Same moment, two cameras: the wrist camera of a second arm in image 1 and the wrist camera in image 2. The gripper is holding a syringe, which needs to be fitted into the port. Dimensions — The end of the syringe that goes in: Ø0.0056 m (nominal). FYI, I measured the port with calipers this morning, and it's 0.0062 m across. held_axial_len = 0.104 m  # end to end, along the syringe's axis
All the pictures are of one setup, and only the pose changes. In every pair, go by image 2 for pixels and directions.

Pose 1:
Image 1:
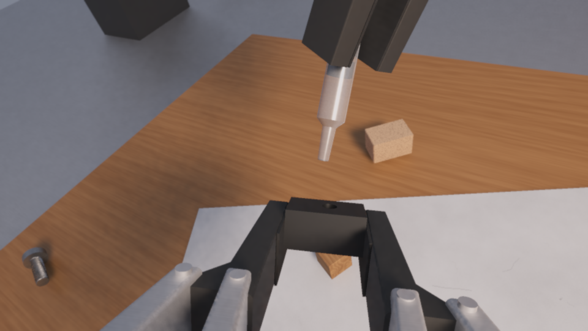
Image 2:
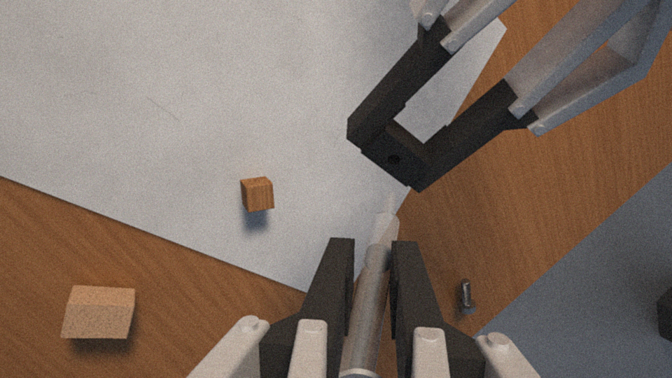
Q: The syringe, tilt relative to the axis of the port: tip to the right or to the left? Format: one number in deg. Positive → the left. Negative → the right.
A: -8
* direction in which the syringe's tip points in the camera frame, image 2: [0.23, -0.64, 0.74]

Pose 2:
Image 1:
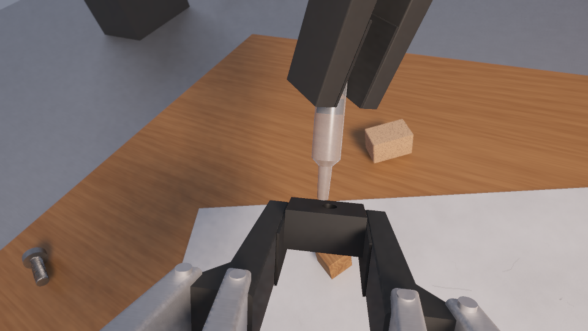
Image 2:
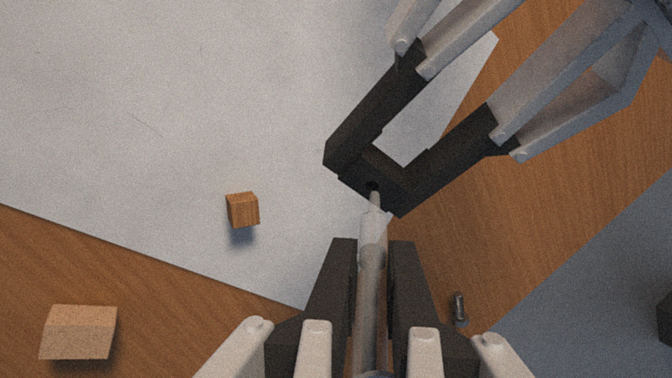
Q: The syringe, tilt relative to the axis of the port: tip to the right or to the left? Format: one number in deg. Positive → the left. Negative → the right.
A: 0
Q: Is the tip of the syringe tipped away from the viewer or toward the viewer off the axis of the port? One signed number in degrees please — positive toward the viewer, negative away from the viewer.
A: 0
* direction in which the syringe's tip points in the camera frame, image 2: [0.10, -0.65, 0.76]
